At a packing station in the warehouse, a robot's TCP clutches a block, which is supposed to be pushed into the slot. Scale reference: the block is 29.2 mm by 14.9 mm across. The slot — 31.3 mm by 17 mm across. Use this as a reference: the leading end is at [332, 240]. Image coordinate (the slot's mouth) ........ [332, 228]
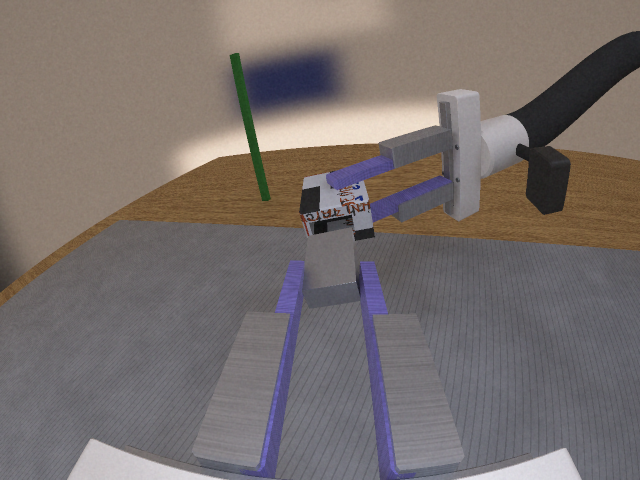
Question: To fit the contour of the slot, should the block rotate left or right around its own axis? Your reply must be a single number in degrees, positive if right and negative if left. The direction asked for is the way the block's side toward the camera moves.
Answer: 2

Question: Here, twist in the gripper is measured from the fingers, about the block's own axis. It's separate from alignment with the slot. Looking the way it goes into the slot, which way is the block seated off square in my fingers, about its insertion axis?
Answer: Counterclockwise

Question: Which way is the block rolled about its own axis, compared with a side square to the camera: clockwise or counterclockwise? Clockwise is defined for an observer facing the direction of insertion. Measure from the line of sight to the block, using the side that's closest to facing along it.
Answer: Counterclockwise

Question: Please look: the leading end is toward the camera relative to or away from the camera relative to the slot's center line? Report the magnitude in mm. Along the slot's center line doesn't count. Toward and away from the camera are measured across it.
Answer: Toward, 4.6 mm
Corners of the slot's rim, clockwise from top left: [308, 222], [351, 214], [355, 234], [314, 241]
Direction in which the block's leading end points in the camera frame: [0.04, -0.59, 0.81]
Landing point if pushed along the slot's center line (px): [331, 223]
